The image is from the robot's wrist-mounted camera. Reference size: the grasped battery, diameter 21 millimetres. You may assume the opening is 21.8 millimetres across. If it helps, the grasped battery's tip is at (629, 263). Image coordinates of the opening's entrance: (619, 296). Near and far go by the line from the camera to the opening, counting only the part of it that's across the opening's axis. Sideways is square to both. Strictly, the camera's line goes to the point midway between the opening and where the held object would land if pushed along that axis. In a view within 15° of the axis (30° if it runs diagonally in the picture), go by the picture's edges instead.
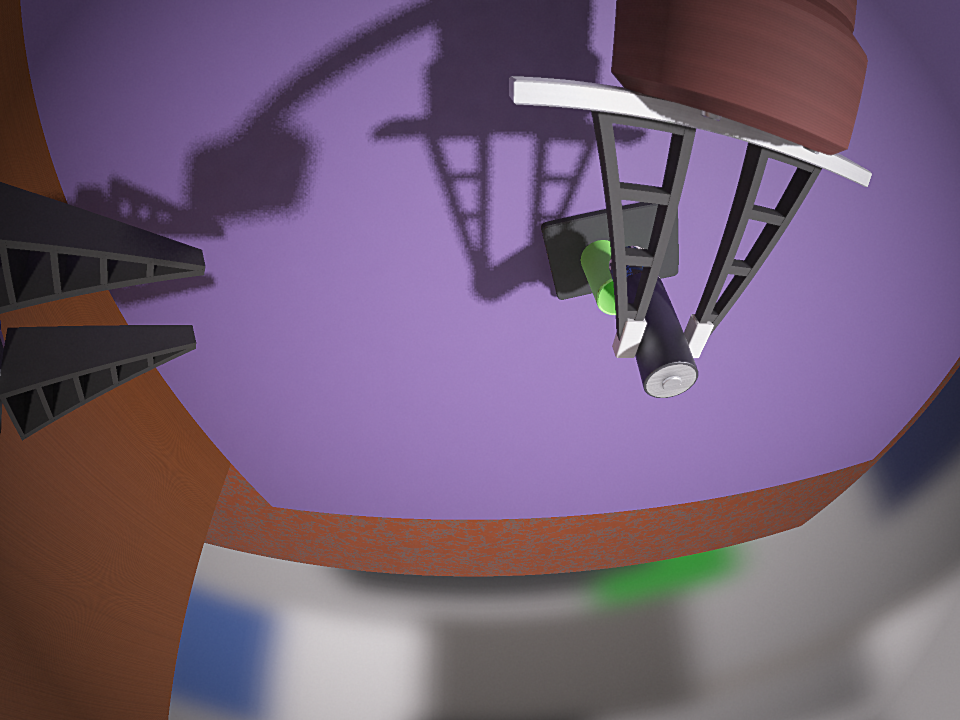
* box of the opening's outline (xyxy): [598, 278, 638, 313]
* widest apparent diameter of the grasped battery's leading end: 43 px
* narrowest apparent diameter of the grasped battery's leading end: 34 px
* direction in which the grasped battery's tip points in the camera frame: [0.05, -0.76, 0.65]
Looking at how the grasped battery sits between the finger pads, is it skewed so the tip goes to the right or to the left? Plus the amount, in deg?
right, 3°
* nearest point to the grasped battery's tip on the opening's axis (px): (620, 299)
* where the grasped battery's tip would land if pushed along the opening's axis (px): (628, 261)
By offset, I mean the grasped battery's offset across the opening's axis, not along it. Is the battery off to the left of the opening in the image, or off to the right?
It's off to the right.
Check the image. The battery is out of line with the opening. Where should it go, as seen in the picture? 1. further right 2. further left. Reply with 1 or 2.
2
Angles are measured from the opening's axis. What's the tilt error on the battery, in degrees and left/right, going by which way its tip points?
5° right
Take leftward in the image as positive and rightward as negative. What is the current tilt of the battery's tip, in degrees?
-5°
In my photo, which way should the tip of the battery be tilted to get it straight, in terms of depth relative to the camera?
Away from the camera
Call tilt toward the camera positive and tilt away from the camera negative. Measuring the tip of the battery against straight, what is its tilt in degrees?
+2°
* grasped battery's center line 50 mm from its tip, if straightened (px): (667, 332)
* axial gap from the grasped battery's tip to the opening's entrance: 2.0 mm
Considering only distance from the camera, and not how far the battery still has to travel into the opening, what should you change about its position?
Move it farther from the camera
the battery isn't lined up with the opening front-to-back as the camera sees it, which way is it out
forward, toward the camera
